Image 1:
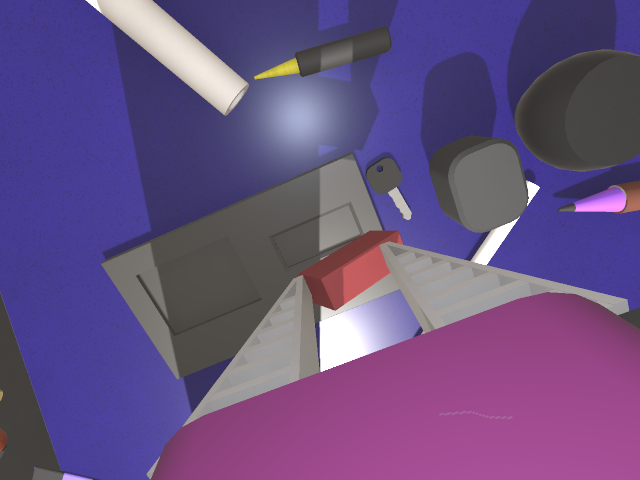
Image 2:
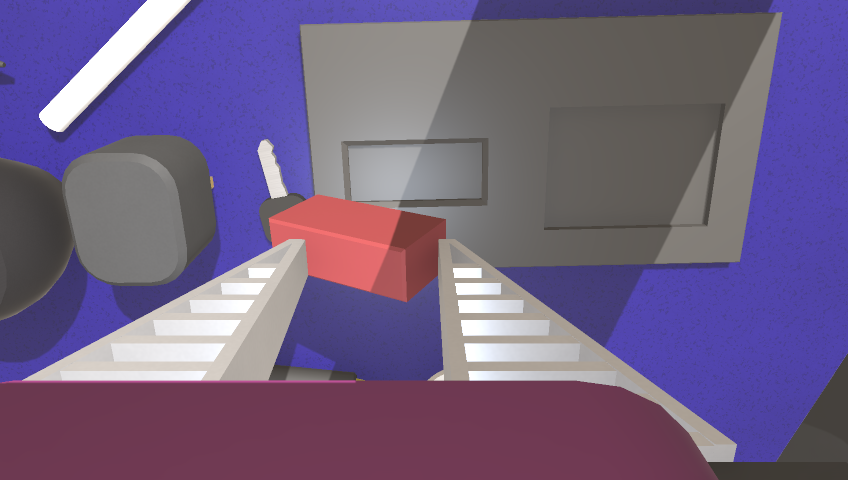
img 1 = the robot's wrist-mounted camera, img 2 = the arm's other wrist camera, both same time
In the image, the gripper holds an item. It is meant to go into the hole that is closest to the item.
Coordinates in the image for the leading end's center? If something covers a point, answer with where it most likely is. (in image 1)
[340, 264]
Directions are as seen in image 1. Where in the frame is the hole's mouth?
[317, 238]
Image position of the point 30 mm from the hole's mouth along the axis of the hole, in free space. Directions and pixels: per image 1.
[320, 255]
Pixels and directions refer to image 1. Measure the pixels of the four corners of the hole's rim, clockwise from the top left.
[272, 238], [348, 205], [362, 237], [287, 268]
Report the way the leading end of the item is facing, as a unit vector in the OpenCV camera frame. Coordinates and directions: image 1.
[-0.48, -0.02, 0.88]
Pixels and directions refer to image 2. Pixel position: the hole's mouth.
[415, 174]
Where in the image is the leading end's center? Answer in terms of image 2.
[380, 228]
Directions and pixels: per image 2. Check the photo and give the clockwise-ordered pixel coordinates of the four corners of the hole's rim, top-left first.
[346, 146], [483, 143], [482, 200], [350, 203]
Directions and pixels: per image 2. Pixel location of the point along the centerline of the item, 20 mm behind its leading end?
[337, 256]
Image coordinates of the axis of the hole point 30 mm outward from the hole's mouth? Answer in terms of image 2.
[414, 197]
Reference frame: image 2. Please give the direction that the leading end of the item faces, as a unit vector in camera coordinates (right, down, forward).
[0.49, -0.37, 0.79]
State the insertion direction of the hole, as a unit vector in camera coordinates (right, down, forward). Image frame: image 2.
[0.00, -0.35, 0.94]
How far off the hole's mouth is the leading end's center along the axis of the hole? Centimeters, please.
5.7 cm
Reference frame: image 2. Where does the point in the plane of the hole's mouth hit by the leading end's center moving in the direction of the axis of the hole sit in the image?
[390, 178]
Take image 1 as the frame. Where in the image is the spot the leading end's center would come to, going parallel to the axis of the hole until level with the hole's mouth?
[331, 230]
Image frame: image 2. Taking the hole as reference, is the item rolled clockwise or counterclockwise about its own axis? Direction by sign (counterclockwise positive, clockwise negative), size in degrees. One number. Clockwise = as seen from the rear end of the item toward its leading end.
-1
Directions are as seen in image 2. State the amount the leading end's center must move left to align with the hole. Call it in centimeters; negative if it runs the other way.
-0.9
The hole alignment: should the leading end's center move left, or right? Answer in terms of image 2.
right
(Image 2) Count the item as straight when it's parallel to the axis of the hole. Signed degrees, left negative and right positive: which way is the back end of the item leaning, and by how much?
-30°
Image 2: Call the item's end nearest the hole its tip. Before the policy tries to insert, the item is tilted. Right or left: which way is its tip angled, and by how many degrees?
Right, 30 degrees
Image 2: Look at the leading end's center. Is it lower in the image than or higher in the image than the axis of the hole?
lower
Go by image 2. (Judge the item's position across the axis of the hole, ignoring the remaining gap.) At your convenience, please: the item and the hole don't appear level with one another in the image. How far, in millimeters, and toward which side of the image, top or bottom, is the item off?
Toward the bottom, 1 mm
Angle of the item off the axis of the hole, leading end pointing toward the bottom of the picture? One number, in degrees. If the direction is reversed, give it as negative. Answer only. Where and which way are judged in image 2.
-4
